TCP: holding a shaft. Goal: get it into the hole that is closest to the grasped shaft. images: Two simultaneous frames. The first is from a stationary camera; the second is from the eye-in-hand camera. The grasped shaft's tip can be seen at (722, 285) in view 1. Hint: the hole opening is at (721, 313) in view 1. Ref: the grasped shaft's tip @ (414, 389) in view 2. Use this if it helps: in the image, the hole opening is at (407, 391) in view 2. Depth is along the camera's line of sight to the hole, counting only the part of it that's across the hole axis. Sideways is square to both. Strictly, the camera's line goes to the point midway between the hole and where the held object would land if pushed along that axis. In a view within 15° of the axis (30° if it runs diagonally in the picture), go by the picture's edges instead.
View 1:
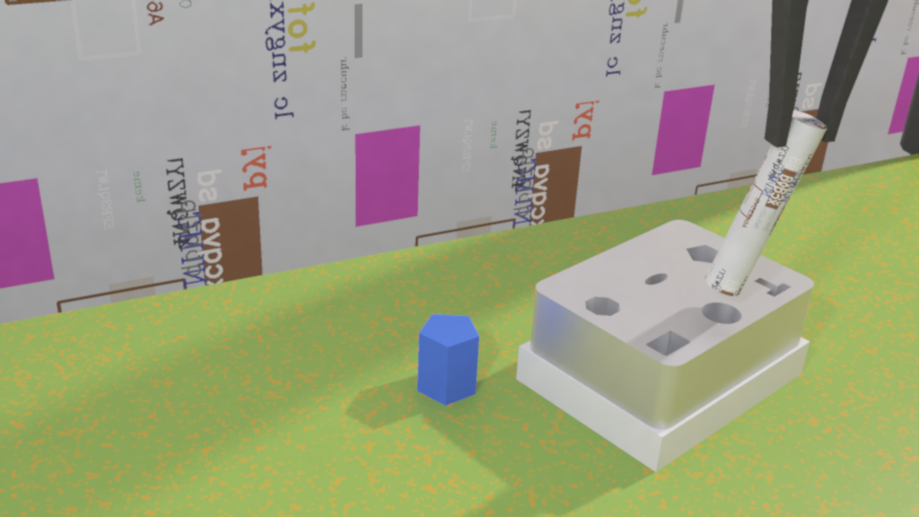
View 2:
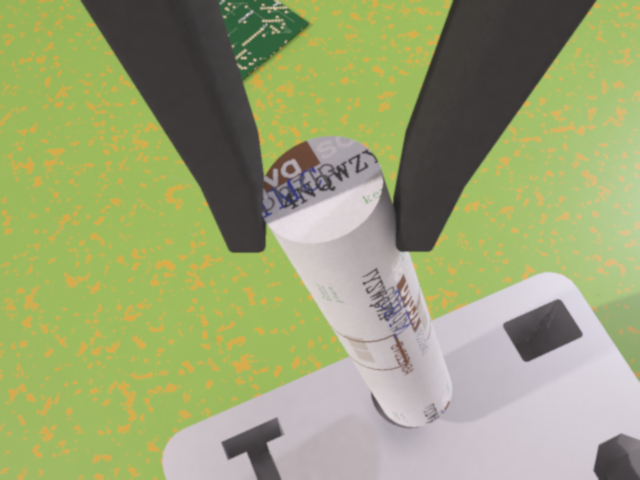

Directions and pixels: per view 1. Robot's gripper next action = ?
Tilt the shaft's upper end 14.3 degrees left and 5.9 degrees toward the camera, pivoting on its leading end. Shift the shaft 2.3 mm right and 3.1 mm toward the camera. Then guide it straight in.
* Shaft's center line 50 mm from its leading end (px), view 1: (761, 209)
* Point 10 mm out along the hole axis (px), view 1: (724, 298)
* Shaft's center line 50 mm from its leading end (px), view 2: (381, 319)
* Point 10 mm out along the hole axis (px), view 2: (411, 382)
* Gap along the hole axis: 16.0 mm
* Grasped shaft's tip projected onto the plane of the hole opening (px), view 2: (408, 404)
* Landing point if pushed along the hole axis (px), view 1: (717, 309)
